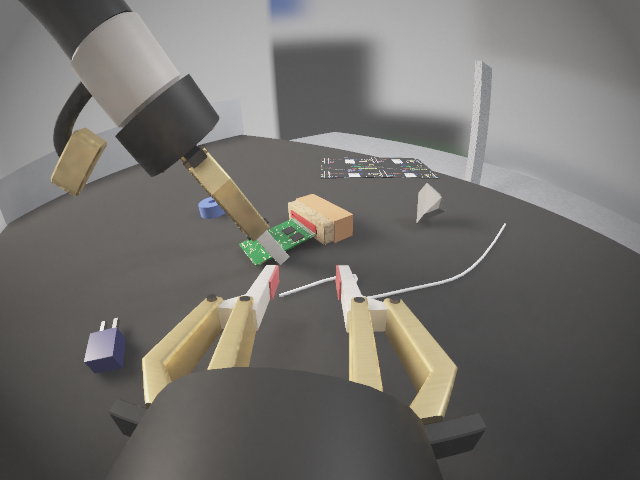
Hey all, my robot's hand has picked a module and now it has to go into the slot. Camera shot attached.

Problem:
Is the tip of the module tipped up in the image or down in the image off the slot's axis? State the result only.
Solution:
up
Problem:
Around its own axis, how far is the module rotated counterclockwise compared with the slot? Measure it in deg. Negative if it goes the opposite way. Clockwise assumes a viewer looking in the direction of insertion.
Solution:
-2
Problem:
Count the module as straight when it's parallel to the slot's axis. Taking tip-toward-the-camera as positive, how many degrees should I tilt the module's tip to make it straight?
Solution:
-4 degrees
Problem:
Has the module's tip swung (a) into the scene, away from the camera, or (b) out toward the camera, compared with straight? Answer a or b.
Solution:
b
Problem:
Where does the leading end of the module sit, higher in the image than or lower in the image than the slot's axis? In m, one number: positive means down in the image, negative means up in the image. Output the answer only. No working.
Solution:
0.0046
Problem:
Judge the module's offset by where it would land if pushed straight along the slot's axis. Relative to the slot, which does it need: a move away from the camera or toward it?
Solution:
away
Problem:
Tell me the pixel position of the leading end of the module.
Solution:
(304, 225)
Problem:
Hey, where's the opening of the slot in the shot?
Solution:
(302, 221)
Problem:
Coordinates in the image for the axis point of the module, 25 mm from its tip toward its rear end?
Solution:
(281, 237)
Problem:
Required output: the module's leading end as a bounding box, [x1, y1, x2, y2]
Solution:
[293, 217, 316, 235]
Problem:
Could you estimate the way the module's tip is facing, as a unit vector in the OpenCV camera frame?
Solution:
[0.81, -0.43, 0.40]
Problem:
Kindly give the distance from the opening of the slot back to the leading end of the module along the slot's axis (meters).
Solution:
0.0029
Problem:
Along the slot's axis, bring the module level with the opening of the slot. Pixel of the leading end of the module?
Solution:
(307, 225)
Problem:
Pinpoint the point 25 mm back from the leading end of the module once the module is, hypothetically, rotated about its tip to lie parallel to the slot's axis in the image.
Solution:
(280, 234)
